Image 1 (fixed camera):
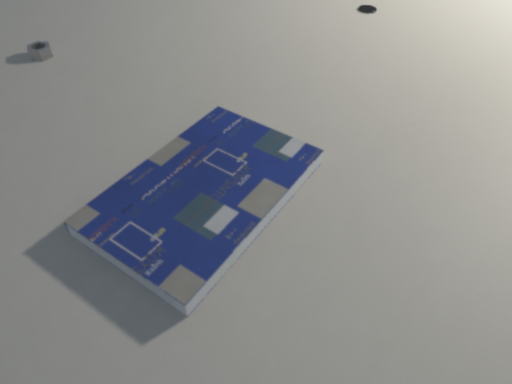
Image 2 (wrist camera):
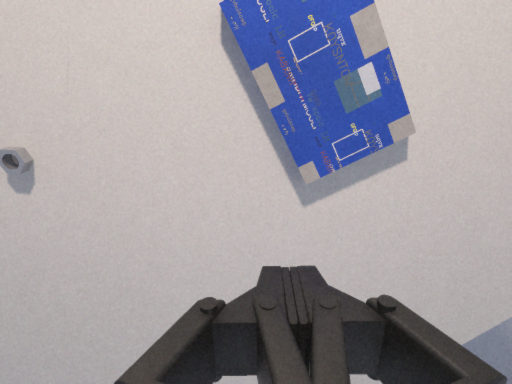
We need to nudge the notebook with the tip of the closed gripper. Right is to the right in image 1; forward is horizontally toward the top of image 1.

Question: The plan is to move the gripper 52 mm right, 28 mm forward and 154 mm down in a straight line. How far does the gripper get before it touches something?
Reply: About 156 mm
